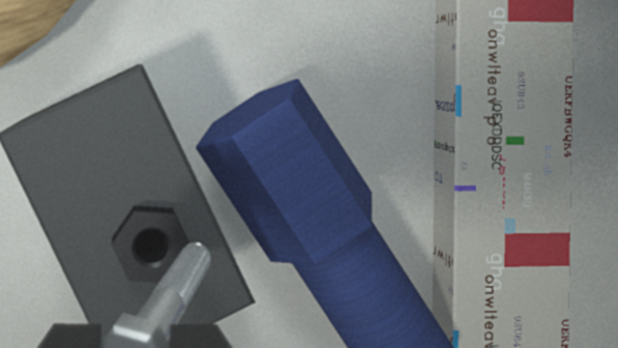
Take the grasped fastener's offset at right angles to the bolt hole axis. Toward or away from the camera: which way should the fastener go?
Toward the camera
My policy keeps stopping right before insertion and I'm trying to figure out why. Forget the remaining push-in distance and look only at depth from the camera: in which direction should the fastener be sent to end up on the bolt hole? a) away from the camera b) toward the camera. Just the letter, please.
b
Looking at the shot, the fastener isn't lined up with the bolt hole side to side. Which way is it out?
Right
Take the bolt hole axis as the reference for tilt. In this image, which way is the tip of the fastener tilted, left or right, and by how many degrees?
Right, 24 degrees
